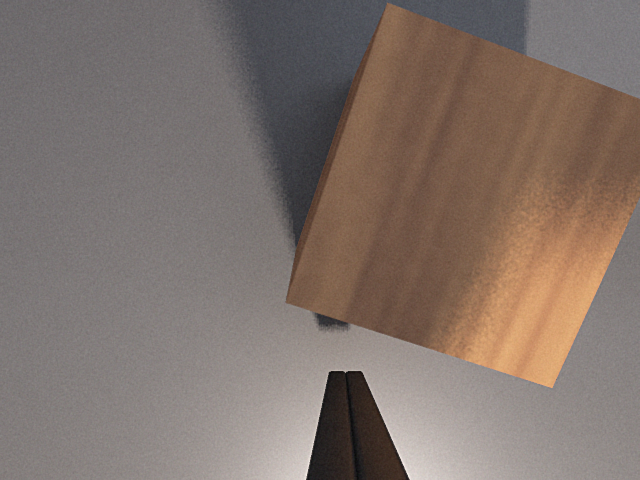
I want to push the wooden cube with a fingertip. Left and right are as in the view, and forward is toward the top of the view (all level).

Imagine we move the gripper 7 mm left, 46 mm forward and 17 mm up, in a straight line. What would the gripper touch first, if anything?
The wooden cube

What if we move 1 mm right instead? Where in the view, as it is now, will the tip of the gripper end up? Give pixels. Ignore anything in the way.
(347, 383)

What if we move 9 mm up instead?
(347, 400)

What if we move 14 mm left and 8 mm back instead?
(296, 410)

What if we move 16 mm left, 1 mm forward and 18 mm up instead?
(285, 418)

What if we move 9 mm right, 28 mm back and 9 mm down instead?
(370, 448)
